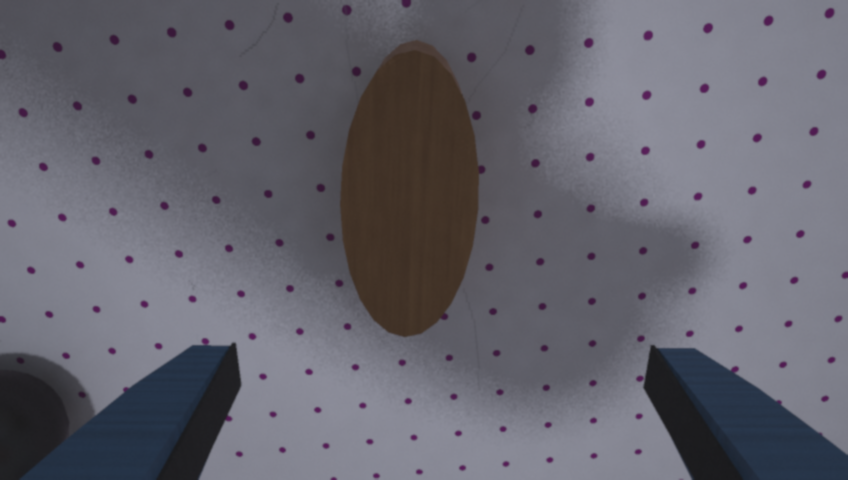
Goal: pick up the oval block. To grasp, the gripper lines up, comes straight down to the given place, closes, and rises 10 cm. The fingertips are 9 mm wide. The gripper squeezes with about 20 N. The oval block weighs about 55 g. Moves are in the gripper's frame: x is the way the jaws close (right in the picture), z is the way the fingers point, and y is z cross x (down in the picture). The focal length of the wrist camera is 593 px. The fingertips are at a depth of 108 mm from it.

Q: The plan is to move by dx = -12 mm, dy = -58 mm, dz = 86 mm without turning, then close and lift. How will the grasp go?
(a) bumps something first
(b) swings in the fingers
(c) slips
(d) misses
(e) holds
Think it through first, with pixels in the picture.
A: Open fingertips: (262, 11) and (527, 13)
Their height above the table: 15 mm
Way in: clear.
Between the pads: nothing. They close 4 mm to the side of it.
Answer: d

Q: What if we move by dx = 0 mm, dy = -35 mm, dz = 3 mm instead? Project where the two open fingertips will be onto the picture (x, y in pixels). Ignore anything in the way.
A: (220, 170) and (672, 172)

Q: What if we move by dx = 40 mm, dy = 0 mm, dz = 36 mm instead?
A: (450, 277) and (760, 279)

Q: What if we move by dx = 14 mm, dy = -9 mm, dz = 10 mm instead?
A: (319, 293) and (707, 295)

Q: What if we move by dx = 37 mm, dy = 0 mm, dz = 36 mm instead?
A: (438, 278) and (749, 280)

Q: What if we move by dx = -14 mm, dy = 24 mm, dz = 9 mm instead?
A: (199, 432) and (549, 434)
